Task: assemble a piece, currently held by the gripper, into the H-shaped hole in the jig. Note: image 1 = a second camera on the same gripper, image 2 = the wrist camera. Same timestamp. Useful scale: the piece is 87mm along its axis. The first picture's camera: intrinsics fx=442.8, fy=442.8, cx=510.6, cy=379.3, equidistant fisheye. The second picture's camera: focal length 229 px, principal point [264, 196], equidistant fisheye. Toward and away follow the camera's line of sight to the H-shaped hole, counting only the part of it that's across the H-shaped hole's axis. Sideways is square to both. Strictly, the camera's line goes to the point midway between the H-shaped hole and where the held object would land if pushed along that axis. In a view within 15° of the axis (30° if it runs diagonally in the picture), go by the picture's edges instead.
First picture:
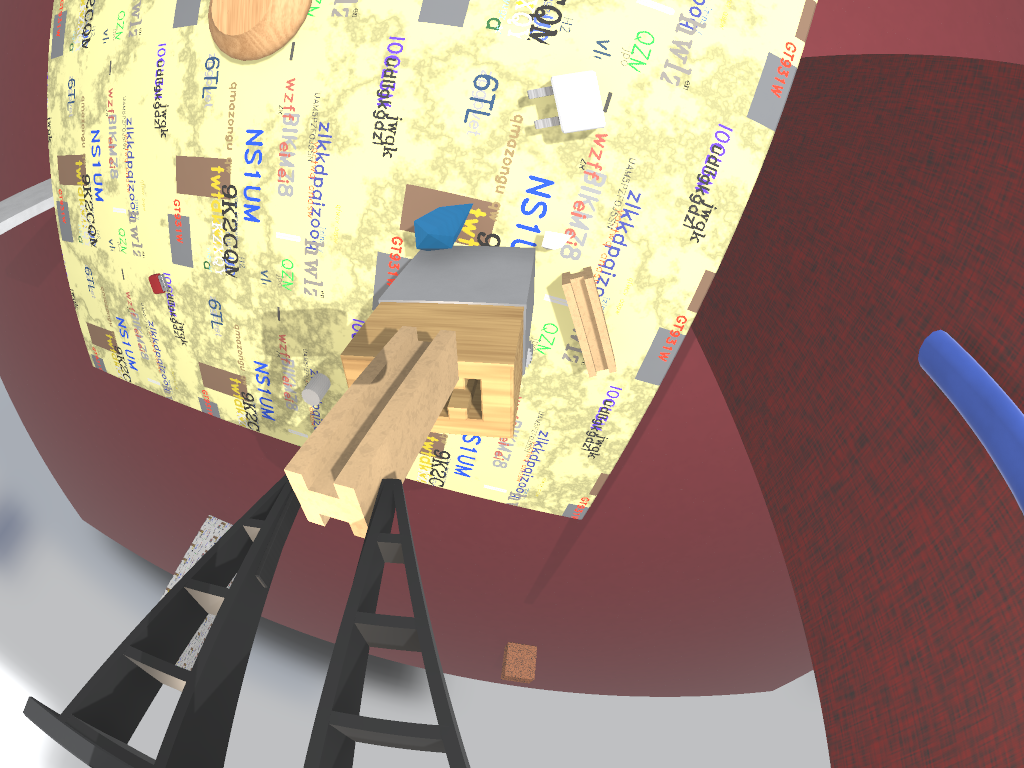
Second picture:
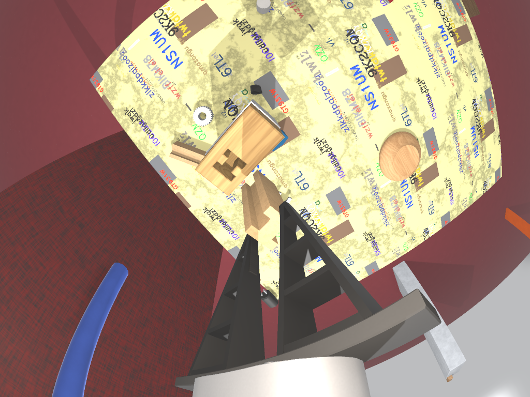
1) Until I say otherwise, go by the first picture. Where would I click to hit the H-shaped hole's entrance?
[455, 399]
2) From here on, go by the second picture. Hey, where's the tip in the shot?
[258, 185]
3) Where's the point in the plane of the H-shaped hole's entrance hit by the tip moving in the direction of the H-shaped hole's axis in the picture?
[258, 181]
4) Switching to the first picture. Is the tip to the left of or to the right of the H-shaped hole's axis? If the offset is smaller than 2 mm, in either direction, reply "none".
Left
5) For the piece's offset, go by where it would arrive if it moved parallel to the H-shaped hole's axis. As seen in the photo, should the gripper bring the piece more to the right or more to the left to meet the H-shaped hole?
It should bring it more to the right.
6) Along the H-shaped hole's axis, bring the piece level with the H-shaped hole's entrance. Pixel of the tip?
[437, 339]
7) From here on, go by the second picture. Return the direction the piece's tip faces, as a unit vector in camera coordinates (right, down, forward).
[-0.12, -0.37, 0.92]
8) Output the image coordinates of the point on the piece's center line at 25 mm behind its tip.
[260, 194]
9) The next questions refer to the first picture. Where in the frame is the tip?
[430, 353]
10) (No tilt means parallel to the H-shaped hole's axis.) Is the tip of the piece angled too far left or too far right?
Too far right
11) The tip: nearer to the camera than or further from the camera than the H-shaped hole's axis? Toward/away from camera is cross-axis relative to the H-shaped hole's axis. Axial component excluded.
Nearer
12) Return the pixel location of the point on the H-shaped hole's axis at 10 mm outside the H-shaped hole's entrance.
[451, 412]
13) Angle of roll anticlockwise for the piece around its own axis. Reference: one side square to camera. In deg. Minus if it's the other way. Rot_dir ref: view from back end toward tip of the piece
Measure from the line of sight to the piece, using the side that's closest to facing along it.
35
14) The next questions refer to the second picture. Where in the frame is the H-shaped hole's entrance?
[229, 165]
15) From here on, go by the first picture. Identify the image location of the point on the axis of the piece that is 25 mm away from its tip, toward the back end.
[408, 385]
